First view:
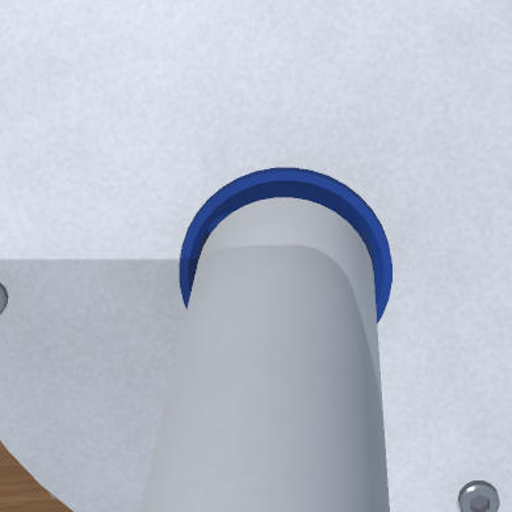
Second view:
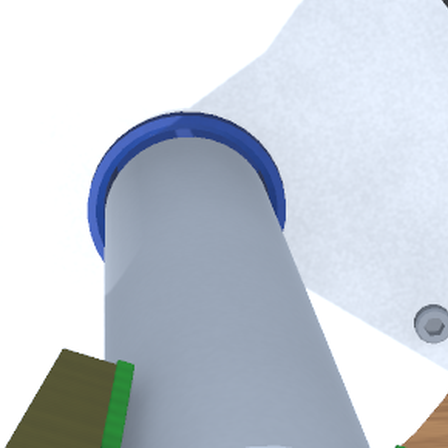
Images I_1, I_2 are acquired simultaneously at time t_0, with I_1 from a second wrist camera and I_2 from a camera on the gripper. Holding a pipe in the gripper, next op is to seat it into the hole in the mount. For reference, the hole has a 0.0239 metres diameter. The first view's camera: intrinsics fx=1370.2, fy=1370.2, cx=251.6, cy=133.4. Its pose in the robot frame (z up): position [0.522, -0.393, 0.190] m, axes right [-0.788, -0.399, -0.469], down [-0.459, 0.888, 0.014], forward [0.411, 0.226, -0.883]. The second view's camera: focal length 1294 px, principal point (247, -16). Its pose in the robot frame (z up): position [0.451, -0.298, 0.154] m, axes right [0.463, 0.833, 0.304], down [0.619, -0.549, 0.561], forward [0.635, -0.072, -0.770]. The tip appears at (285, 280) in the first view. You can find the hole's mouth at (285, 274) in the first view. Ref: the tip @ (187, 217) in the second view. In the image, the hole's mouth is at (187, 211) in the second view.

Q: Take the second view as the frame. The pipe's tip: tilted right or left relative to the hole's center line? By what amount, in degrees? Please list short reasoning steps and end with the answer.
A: Tip at (187, 217)
50 mm back along its center line: (217, 370)
If it were straight, that would be at (182, 390)
The difference has a component of 33.8 px right
At about 9.66 px/mm, that's 33.8 / 9.66 = 3.5 mm
Its rear end leans asin(3.5 / 50) = 4° that way, so its tip points left
=> Left, 4°

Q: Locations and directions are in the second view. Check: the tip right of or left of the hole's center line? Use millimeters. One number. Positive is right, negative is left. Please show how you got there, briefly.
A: Tip at (187, 217), hole at (187, 211)
Gap along the axis ≈ 2.3 mm
Pushed straight in, it lands at (187, 211)
Its miss has a component of 0.6 px right
Scale that way ≈ 6.98 px/mm
Offset = 0.6 / 6.98 = 0.1 mm
=> 0.1

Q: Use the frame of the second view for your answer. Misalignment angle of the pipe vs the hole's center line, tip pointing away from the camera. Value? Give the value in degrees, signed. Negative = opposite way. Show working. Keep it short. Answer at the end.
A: If it were straight, the pipe would be seen about 21° from end-on
It's seen about 19° from end-on
Its rear end leans 21 - 19 = 2° towards the camera, so its tip points away from the camera
=> 2
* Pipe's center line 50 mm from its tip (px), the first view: (267, 491)
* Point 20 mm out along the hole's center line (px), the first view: (286, 331)
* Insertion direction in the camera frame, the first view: [0.02, -0.24, 0.97]
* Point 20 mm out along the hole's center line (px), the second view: (185, 266)
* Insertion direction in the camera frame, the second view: [-0.04, -0.18, 0.98]
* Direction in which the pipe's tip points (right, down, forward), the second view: [-0.11, -0.14, 0.98]
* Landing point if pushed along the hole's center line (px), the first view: (284, 274)

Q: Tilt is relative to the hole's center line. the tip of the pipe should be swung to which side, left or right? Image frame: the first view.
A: left

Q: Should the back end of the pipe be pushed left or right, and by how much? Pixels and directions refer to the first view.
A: Right, 2°
